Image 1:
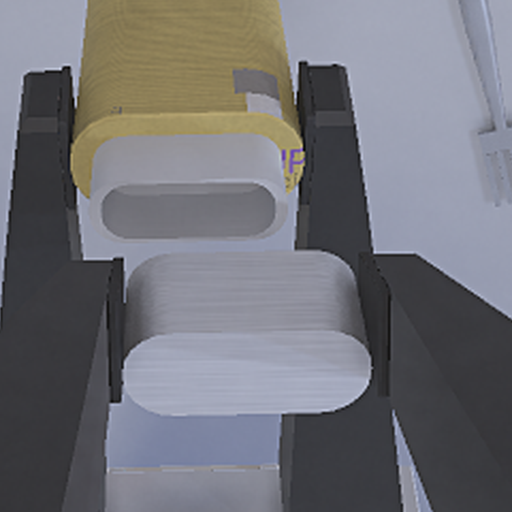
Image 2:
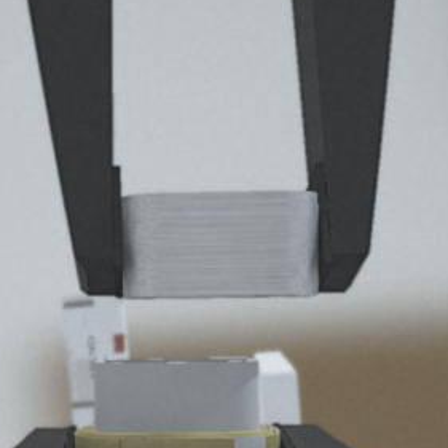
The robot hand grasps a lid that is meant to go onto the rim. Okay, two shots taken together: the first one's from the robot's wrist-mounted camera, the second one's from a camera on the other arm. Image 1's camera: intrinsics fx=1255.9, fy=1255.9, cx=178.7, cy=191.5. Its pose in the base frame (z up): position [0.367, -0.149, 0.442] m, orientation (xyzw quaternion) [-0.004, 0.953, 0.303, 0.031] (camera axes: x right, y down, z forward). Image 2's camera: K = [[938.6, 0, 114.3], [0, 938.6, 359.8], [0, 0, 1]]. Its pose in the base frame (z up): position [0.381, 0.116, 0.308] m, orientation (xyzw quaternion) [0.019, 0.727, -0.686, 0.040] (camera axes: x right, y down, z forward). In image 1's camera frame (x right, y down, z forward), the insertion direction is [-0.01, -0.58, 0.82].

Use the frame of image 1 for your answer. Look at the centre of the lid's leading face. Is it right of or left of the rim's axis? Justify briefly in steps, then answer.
Leading end at x=240, y=291, rim at x=188, y=211
Gap along the axis ≈ 10.5 mm
Pushed straight on, it lands at x=237, y=244
Its miss has a component of 46.7 px right
Scale that way ≈ 6.97 px/mm
Offset = 46.7 / 6.97 = 6.7 mm
=> Right

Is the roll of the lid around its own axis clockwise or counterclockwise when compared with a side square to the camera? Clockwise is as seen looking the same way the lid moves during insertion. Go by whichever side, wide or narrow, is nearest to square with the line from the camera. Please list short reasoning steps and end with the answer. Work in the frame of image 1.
Across its leading end, its midline runs from x=126, y=293 to x=355, y=288
Square to the camera, that would run from x=127, y=299 to x=355, y=282
So it's rolled about 4° clockwise
=> Clockwise

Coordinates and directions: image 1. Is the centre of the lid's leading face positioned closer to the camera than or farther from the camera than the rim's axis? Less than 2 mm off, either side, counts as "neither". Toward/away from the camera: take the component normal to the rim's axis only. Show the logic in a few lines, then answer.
Image 1: leading end at x=240, y=291, rim at x=188, y=211
Image 2: leading end at x=219, y=298, rim at x=175, y=360
Let g be the gap along the axis, d the offset away from image 1's camera, and s the offset to the right in image 1
s ≈ 6.7 mm
In image 1 it looks 11.2 mm out along the axis: 0.59 g + 0.81 d - 0.03 s = 11.2
In image 2 it looks 10.1 mm out along the axis: 1.0 g - 0.06 d = 10.1
Solving: g = 10.5 mm, d = 6.4 mm
=> Farther

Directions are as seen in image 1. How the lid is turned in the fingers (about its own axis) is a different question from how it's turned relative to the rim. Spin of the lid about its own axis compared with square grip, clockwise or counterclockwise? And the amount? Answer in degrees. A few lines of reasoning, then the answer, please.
Across its leading end, its midline runs from x=126, y=293 to x=355, y=288
Square in the fingers, that would run from x=126, y=293 to x=355, y=288
So it's rolled about 0°
=> 0°
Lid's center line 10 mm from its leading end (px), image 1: x=244, y=339
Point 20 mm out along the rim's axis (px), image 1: x=190, y=302
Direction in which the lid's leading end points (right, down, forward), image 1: [-0.01, -0.58, 0.82]
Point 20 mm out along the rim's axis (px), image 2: x=174, y=242
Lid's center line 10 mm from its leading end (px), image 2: x=219, y=236
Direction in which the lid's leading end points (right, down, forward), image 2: [0.01, 1.00, 0.06]
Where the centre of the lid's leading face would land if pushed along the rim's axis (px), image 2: x=219, y=362
